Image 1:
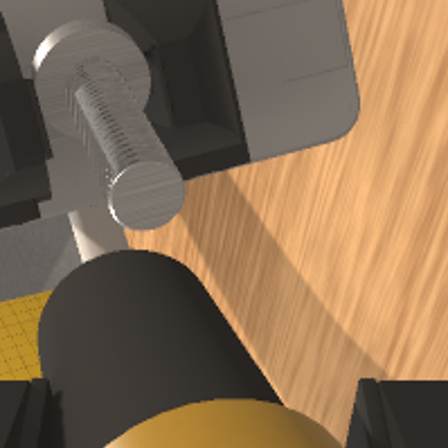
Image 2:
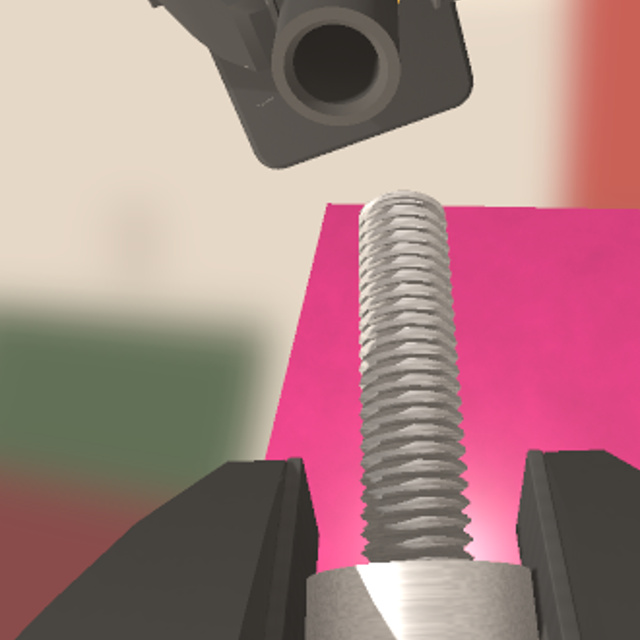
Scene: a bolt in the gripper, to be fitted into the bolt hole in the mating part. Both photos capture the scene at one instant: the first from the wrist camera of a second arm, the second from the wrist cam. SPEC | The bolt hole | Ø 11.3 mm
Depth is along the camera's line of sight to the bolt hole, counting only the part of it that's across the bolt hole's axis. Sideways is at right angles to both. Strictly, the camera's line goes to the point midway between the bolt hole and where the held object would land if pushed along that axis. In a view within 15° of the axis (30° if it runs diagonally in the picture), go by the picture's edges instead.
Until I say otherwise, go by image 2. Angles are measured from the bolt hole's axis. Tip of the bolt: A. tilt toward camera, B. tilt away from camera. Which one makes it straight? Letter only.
B

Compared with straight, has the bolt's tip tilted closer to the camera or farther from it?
Closer to the camera.

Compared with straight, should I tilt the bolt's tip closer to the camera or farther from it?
Farther from the camera.

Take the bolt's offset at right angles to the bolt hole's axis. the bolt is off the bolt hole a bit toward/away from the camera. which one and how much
away, 3.1 mm

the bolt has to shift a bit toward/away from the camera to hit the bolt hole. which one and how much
toward, 3.1 mm

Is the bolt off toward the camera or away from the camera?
away from the camera

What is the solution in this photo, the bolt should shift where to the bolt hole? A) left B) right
A

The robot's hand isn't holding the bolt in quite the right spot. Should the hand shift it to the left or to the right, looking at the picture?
It should shift it to the left.

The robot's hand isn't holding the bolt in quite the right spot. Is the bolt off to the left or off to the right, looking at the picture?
It's off to the right.
